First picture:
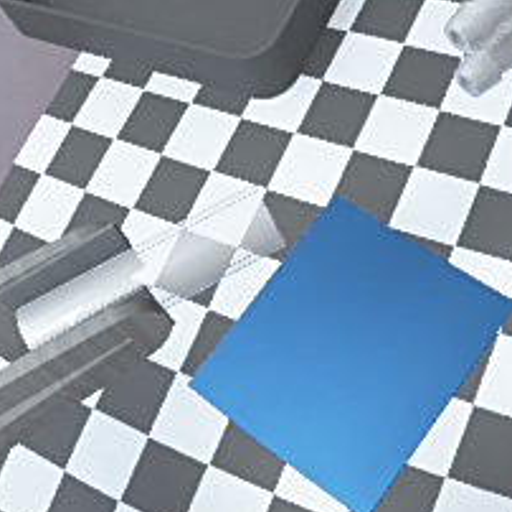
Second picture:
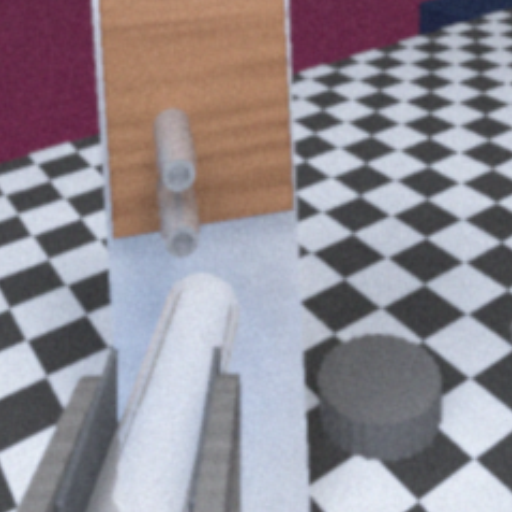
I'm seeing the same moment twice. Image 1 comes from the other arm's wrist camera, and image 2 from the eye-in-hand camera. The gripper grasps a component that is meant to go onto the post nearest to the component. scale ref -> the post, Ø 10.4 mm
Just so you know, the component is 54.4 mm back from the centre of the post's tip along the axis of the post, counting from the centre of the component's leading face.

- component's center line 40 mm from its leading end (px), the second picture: [150, 485]
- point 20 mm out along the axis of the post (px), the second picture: [185, 218]
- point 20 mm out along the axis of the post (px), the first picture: [391, 101]

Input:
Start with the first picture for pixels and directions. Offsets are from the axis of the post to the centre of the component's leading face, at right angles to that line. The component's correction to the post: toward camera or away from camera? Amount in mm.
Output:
Away from camera, 2 mm.
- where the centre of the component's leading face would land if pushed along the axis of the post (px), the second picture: [180, 169]
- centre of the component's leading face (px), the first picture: [269, 214]
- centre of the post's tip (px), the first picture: [457, 39]
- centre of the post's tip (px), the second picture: [178, 175]
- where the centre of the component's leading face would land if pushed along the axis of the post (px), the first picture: [457, 36]
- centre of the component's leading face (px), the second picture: [202, 310]

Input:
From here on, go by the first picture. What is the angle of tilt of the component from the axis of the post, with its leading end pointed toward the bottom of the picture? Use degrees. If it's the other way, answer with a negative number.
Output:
16

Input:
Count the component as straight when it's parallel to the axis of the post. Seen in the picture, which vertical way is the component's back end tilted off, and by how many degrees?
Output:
Up, 16°

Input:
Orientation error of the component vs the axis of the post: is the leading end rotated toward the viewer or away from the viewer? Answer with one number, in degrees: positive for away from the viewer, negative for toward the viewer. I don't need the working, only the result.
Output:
-4

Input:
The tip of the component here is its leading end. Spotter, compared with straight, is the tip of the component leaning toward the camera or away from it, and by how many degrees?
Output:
Toward the camera, 4°

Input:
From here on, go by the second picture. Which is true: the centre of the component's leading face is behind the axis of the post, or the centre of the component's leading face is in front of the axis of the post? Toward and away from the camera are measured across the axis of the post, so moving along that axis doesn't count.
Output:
in front

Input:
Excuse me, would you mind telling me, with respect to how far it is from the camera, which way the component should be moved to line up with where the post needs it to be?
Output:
Farther from the camera
